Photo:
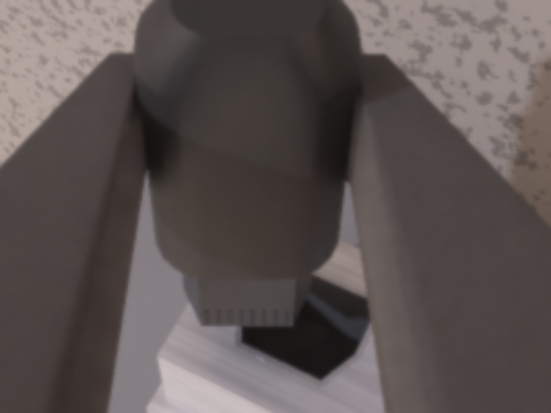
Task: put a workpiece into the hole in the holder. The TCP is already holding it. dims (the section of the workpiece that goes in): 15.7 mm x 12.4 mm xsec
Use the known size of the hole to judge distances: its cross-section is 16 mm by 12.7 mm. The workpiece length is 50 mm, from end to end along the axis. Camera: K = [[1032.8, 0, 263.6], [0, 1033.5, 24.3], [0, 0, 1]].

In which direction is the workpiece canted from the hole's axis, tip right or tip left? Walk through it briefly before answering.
Tip at [247, 280]
30 mm back along its center line: [247, 133]
If it were straight, that would be at [238, 137]
The difference has a component of 9.1 px right
At about 9.74 px/mm, that's 9.1 / 9.74 = 0.9 mm
Its tail end leans asin(0.9 / 30) = 2° that way, so its tip points left
So: Left

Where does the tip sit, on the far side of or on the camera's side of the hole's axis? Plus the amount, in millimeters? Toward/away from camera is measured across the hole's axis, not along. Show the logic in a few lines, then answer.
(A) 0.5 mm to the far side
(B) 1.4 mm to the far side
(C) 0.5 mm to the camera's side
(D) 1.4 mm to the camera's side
Tip at [247, 280], hole at [302, 319]
Gap along the axis ≈ 7.8 mm
Pushed straight in, it lands at [248, 310]
Its miss has a component of 10.1 px away from the camera
Scale that way ≈ 7.2 px/mm
Offset = 10.1 / 7.2 = 1.4 mm
So: B

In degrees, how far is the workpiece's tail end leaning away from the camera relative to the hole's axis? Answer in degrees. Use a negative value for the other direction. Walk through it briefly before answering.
Tip at [247, 280]
30 mm back along its center line: [247, 133]
If it were straight, that would be at [238, 137]
The difference has a component of 3.7 px away from the camera
At about 7.91 px/mm, that's 3.7 / 7.91 = 0.5 mm
Its tail end leans asin(0.5 / 30) = 1° that way, so its tip points towards the camera
So: 1

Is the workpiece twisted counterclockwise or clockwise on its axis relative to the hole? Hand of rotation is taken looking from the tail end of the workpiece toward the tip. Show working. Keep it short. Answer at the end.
Across its tip, its midline runs from [183, 280] to [310, 280]
Matched to the hole, that would run from [192, 254] to [303, 307]
So it's rolled about 28° counterclockwise
So: Counterclockwise
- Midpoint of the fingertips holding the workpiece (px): [247, 103]
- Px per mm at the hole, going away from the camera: 7.3
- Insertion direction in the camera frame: [0.02, 0.67, 0.74]
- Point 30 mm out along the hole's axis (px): [305, 189]
